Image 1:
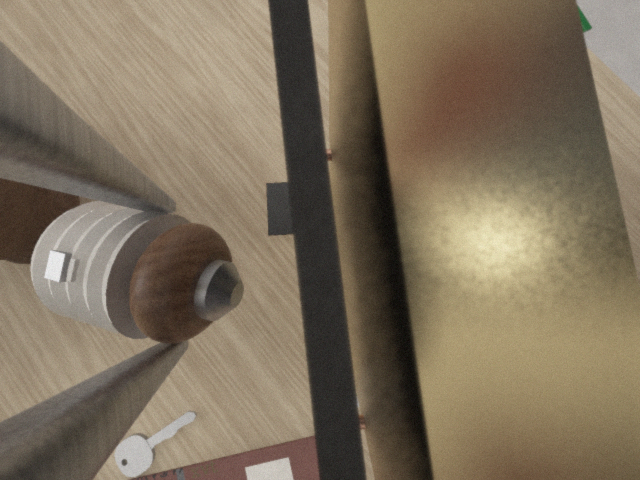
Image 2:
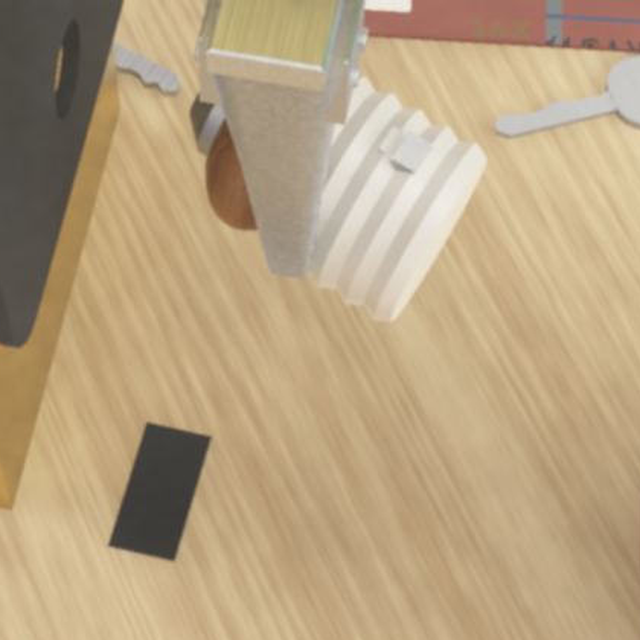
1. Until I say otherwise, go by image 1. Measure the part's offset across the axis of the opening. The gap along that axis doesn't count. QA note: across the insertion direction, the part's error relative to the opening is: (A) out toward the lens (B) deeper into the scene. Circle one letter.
B
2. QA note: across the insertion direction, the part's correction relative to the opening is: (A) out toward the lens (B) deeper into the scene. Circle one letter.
A
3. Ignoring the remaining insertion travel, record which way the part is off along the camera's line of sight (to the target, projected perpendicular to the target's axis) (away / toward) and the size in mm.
Away, 3.9 mm
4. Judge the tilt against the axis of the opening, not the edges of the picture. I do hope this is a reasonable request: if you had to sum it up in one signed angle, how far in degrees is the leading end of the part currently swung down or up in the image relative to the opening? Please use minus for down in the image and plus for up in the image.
-19.3°
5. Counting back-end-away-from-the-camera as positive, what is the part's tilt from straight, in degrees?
9.0 degrees
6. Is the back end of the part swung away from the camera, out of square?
Yes
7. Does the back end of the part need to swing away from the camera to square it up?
No
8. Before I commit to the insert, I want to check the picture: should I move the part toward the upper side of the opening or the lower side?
Move it toward the upper side in the picture.
